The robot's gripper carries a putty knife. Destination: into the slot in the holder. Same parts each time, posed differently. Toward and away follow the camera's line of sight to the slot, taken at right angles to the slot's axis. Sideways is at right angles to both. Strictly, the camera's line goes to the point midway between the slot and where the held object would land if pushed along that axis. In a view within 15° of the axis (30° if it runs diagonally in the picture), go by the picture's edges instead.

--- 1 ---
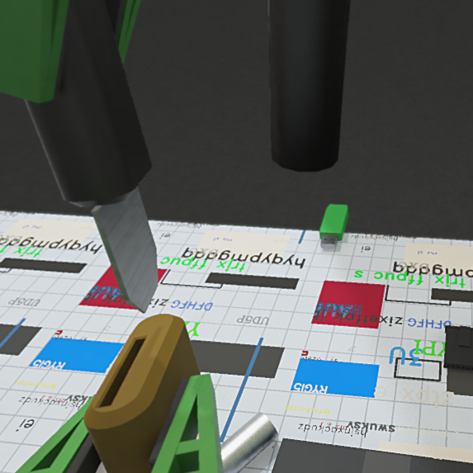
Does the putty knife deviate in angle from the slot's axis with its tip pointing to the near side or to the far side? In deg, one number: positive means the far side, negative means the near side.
+6

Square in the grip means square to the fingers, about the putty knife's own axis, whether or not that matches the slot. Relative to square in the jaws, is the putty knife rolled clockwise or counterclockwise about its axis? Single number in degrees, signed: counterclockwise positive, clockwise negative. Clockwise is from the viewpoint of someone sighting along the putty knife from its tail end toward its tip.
0

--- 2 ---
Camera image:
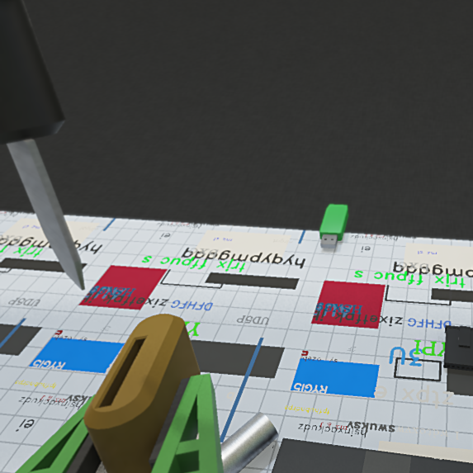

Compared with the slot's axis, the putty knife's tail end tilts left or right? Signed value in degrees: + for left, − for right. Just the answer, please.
0

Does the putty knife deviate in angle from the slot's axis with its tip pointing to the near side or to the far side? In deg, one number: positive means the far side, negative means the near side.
0

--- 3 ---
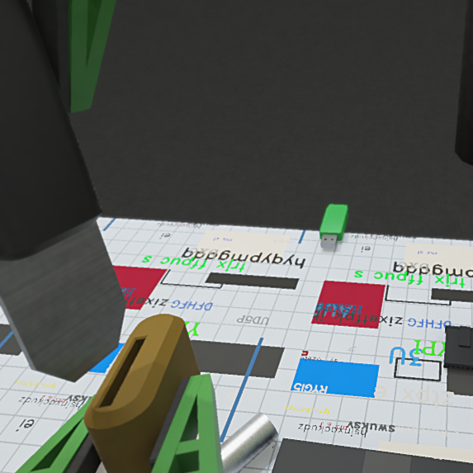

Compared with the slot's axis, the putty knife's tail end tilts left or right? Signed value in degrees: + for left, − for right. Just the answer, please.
0

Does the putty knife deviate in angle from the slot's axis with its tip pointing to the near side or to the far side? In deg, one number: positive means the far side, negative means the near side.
0

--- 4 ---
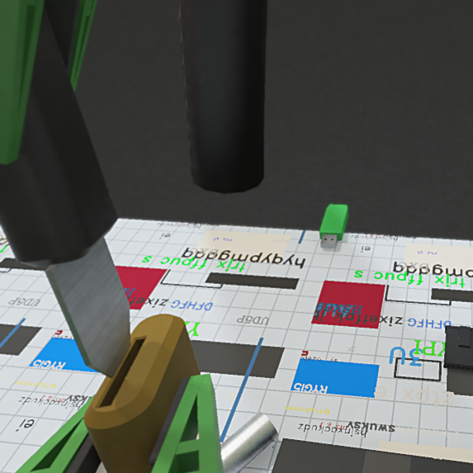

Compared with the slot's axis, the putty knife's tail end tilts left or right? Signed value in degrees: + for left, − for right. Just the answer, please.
0

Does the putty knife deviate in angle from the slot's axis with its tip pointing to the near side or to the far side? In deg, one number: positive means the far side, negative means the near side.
0

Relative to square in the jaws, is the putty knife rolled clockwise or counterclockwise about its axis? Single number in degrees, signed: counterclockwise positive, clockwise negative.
-10

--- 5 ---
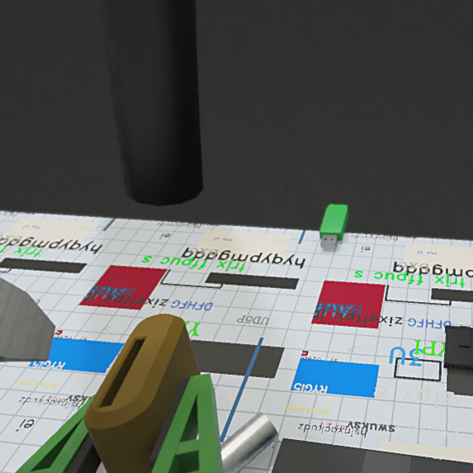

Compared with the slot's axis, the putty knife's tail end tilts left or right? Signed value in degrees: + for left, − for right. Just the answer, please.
+31

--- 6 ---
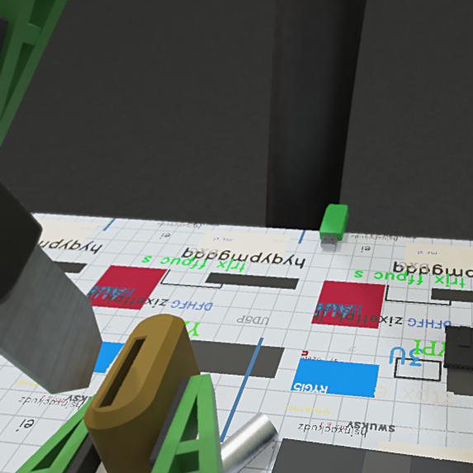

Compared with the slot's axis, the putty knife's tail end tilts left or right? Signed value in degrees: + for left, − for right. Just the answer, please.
+15

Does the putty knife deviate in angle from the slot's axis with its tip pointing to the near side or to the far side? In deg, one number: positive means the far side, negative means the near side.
+13

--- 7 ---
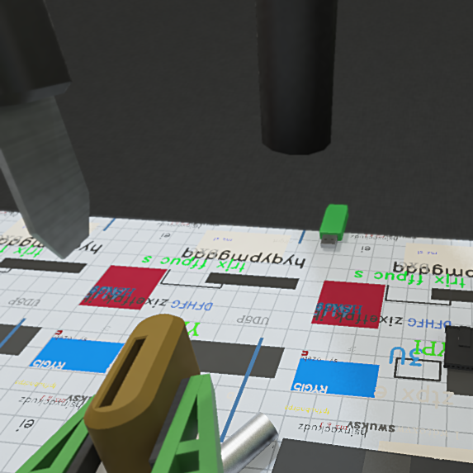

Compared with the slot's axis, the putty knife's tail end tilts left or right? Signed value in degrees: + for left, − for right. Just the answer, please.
0

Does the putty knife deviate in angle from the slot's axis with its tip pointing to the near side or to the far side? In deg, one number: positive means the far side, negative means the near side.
0
